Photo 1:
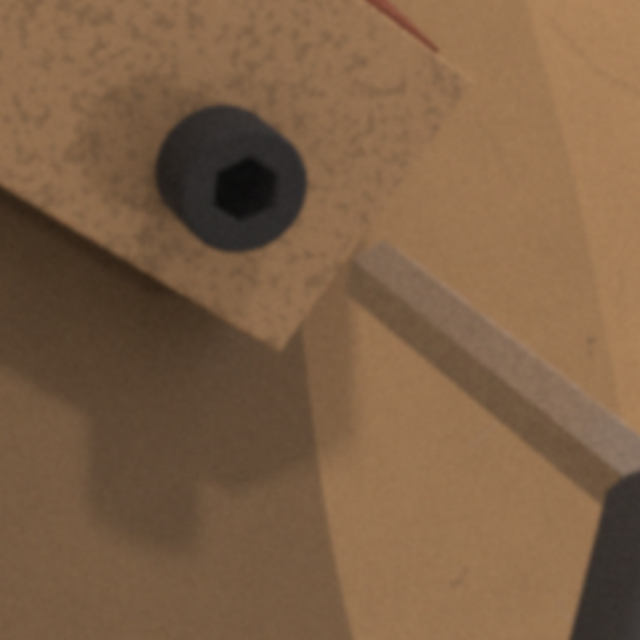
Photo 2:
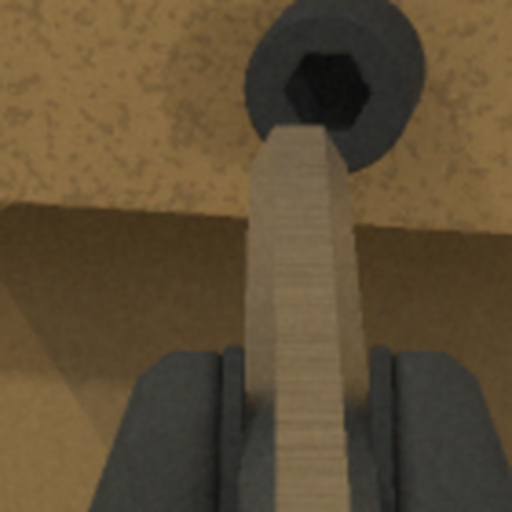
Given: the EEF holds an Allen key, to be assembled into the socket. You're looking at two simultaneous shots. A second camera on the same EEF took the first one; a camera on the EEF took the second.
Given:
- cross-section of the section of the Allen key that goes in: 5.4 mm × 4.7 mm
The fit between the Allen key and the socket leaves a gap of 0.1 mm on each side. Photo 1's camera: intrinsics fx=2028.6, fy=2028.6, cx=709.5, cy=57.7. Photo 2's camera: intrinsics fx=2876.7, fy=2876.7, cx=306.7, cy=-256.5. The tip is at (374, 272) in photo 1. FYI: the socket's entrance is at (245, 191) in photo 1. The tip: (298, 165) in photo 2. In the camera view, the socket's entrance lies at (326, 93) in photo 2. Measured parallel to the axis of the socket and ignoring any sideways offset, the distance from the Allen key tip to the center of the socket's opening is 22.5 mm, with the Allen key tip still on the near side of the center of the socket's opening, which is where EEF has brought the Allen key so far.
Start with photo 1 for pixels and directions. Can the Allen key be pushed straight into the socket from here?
No. Tilt the Allen key's back end 8° to the left and 6° toward the top of the picture, pivoting on its tip. Shift the Allen key 0.002 m to the left. Then slide it straight in.
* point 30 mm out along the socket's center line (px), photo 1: (379, 312)
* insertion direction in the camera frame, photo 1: [-0.50, -0.23, 0.84]
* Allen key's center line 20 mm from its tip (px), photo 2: (302, 276)
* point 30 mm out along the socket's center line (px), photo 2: (239, 230)
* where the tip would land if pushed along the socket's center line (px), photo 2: (357, 70)
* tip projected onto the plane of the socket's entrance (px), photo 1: (275, 187)

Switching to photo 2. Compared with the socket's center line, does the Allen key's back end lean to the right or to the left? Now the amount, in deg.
10° right

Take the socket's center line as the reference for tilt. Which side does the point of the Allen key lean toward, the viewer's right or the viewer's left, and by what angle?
The viewer's left, 10°
